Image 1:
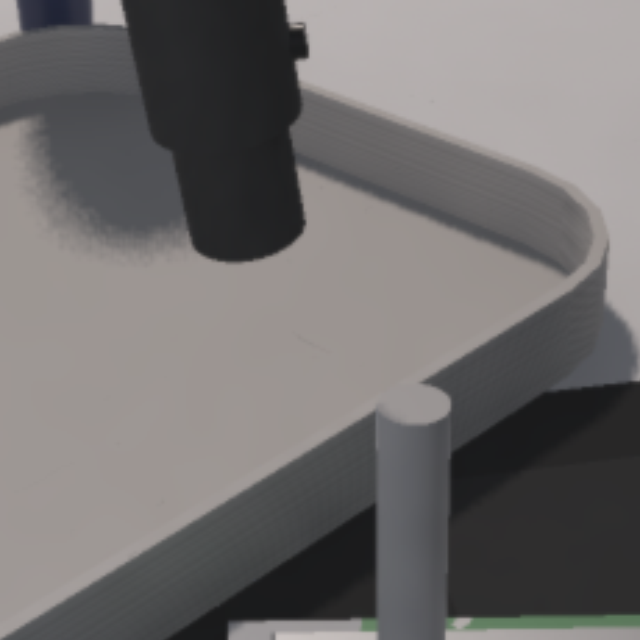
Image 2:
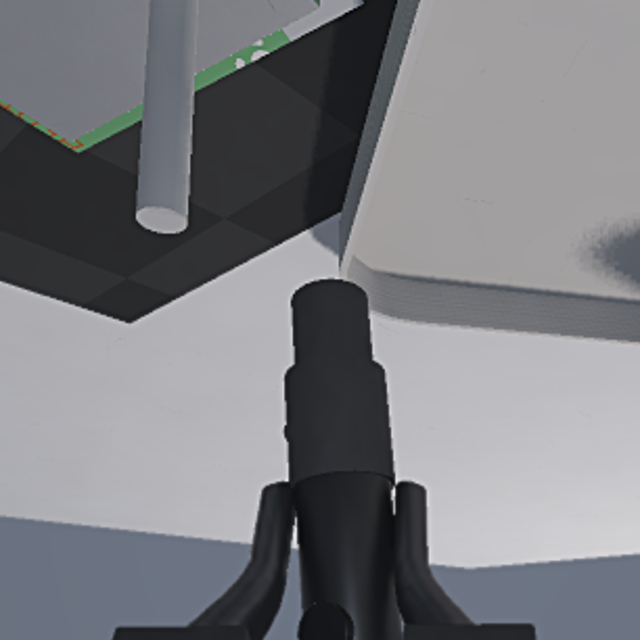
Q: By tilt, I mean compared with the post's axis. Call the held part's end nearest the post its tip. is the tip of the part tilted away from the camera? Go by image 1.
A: yes
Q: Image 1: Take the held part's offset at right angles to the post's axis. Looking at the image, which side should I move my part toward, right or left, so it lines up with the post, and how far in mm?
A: Right, 19 mm
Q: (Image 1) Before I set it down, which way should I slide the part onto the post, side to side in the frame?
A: Right
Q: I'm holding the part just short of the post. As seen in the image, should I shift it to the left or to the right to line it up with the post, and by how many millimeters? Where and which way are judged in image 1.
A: To the right, 19 mm
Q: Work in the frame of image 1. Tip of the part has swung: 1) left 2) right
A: 2
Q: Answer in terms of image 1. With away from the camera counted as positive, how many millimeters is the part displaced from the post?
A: 23 mm
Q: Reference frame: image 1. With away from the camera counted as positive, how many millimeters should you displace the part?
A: -23 mm
